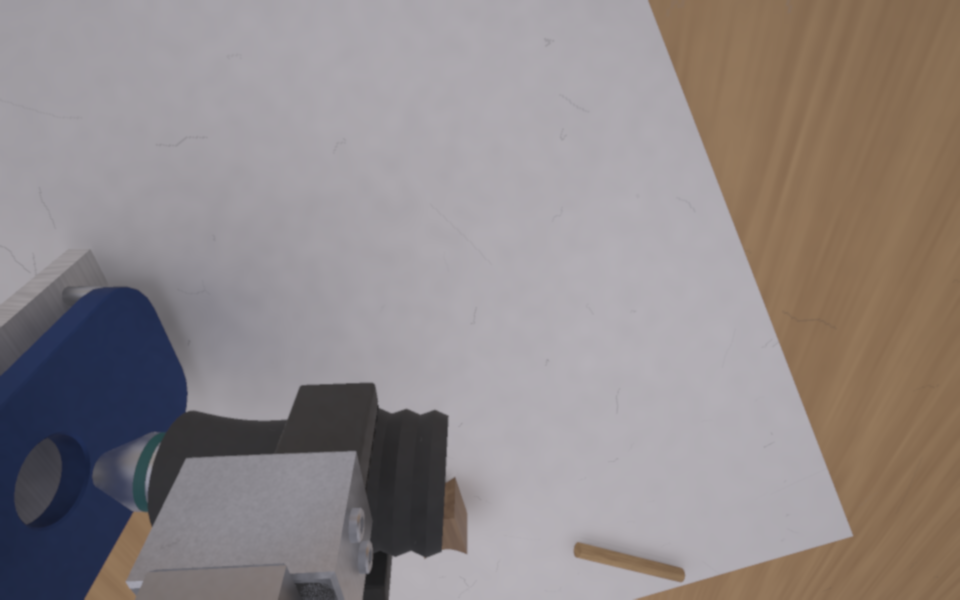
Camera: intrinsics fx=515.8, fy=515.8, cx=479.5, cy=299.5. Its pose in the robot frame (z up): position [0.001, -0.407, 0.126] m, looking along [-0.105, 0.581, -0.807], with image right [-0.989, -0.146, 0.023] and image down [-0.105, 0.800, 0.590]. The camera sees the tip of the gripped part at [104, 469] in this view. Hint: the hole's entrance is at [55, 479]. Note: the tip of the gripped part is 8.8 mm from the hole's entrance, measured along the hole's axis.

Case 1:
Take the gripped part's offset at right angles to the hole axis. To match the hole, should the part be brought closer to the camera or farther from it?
Closer
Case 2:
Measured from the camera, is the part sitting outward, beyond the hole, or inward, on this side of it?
Outward
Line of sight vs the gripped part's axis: 59 degrees
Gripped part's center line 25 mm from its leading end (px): [223, 473]
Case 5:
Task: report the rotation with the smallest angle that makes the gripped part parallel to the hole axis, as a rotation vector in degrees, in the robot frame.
[0, -1, 4]
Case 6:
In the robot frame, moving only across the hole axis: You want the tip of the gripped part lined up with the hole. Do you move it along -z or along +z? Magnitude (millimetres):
2.4 mm +z
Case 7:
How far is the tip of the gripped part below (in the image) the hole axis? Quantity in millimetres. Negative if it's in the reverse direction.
-1.8
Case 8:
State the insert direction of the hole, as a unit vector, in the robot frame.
[0.99, 0.15, 0.00]
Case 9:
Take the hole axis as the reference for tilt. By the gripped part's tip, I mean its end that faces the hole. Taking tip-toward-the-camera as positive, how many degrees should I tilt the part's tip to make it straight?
-3 degrees
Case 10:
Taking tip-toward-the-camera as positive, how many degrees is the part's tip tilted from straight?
3 degrees
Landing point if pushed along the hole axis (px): [63, 470]
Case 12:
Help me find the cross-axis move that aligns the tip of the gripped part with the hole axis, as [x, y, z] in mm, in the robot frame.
[0.0, -0.1, 2.4]
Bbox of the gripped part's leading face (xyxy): [92, 451, 116, 487]
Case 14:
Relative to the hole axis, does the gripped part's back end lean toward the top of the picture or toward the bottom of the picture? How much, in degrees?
3 degrees down
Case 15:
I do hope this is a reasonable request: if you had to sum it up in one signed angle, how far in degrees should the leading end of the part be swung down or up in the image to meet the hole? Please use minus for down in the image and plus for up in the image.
-3°
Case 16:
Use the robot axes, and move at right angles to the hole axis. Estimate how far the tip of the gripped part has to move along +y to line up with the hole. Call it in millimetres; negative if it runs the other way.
-0.1
